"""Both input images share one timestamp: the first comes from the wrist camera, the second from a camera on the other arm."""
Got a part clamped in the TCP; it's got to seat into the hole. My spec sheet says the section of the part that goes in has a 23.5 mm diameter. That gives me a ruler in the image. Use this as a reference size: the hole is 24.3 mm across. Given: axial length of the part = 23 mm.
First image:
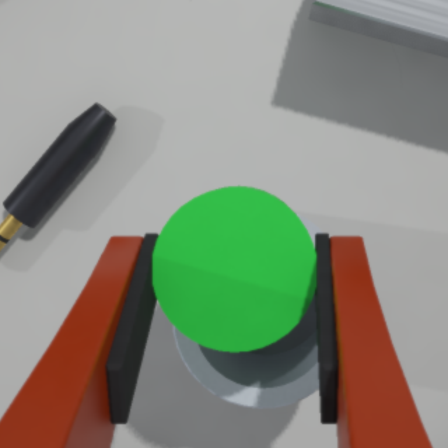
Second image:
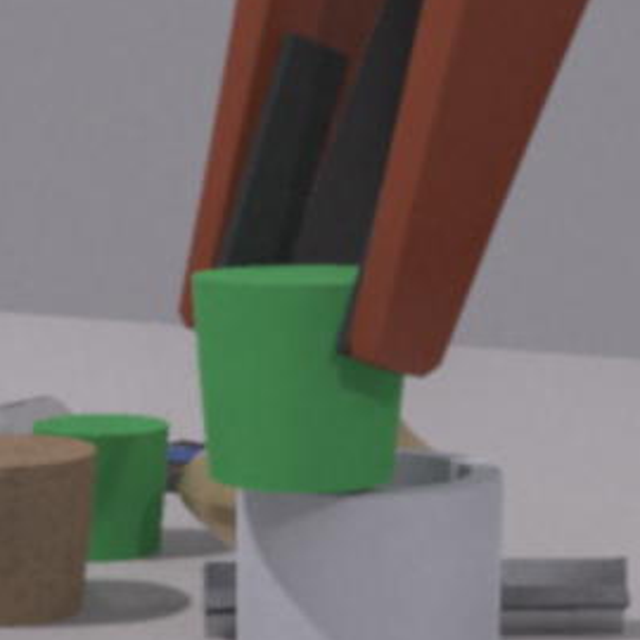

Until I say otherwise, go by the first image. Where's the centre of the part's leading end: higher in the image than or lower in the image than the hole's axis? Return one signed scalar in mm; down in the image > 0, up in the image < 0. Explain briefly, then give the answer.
Leading end at (241, 247), hole at (262, 320)
Gap along the axis ≈ 1.0 mm
Pushed straight in, it lands at (241, 247)
Its miss has a component of 73.3 px up in the image
Scale that way ≈ 5.67 px/mm
Offset = 73.3 / 5.67 = 12.9 mm
Answer: -12.9
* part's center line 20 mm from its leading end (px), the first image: (235, 266)
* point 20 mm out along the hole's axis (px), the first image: (259, 348)
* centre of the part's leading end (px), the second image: (300, 475)
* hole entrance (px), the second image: (370, 468)
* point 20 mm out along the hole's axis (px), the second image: (373, 302)
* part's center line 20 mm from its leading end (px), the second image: (302, 302)
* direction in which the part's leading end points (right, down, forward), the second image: [0.01, 0.97, 0.23]
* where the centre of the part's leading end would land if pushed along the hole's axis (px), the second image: (300, 484)
